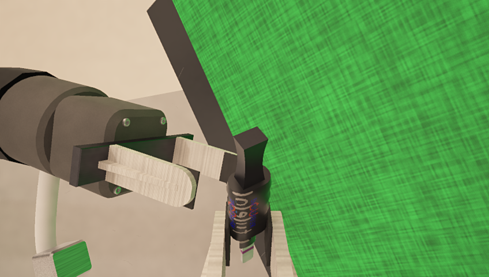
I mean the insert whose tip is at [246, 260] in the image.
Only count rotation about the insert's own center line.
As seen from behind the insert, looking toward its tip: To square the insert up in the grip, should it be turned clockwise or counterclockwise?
clockwise
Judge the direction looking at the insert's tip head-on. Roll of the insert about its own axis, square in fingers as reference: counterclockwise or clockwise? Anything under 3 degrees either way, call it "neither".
clockwise
